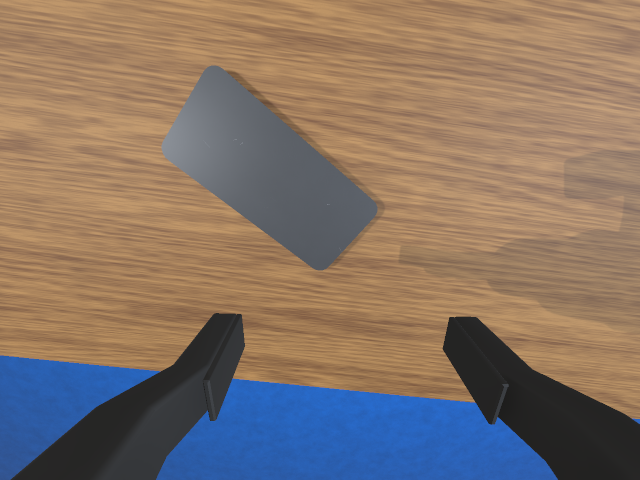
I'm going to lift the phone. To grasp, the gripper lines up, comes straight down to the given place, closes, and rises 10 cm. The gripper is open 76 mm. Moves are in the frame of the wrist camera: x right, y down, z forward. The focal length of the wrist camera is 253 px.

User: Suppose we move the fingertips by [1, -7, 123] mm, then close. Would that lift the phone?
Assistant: No

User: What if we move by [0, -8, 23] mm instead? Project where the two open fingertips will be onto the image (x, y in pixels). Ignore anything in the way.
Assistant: [258, 295] and [420, 297]

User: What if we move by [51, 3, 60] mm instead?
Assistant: [356, 299] and [479, 301]

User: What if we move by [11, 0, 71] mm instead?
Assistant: [292, 291] and [407, 293]

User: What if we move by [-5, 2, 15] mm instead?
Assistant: [242, 323] and [416, 325]

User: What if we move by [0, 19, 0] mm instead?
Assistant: [243, 380] and [445, 383]

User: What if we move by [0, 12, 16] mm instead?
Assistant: [254, 344] and [427, 346]

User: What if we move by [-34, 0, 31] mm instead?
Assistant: [194, 307] and [345, 309]

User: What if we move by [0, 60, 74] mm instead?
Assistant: [277, 380] and [390, 381]
